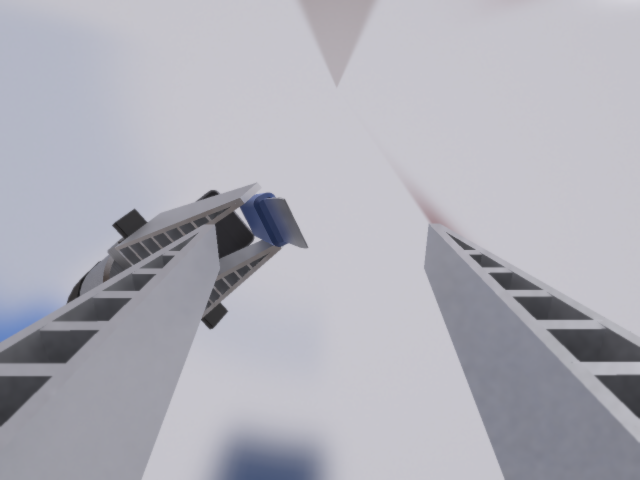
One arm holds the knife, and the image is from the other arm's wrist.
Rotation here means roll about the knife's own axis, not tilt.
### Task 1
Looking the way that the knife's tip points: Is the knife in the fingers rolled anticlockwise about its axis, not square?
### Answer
Yes
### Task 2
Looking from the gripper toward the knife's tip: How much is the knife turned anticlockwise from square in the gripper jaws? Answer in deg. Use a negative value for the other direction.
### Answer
12.7
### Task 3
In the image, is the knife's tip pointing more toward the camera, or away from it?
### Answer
Toward
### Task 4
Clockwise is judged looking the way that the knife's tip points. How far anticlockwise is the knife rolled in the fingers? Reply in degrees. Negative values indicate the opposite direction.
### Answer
12.7
